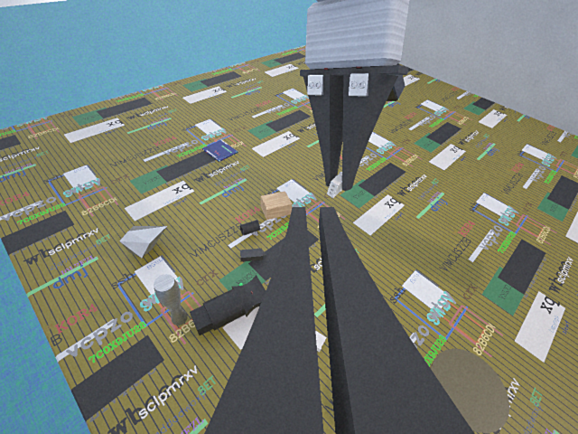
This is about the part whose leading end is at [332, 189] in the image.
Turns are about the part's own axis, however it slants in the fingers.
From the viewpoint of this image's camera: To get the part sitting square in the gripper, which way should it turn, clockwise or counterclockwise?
Counterclockwise
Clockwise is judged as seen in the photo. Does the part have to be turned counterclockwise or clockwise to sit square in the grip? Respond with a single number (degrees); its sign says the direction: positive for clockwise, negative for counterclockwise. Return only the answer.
-27
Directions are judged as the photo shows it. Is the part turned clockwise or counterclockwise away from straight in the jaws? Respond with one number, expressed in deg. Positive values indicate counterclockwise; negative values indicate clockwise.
-27
